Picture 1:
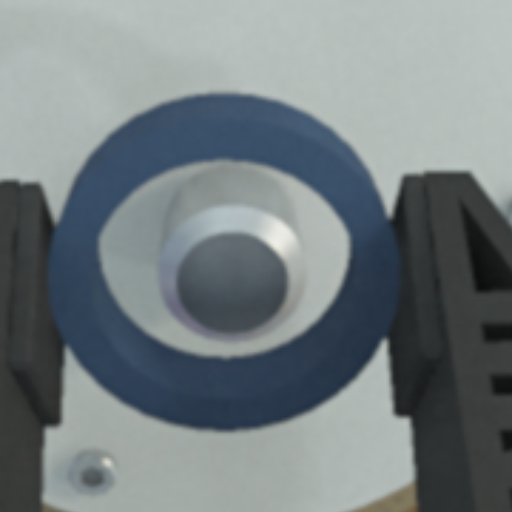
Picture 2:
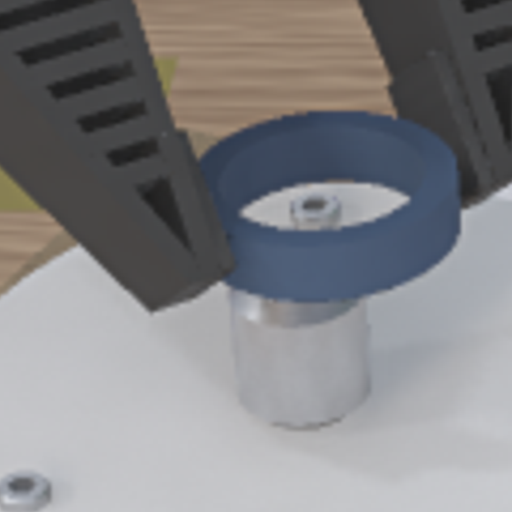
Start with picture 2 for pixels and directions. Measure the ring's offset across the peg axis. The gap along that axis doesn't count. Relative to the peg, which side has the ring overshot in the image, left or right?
Right
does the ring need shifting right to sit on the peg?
no
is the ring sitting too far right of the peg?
yes
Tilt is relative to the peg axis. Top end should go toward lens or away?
toward
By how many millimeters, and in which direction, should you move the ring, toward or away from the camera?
7 mm away from the camera
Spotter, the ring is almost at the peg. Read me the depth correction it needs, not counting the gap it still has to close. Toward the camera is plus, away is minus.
-7 mm
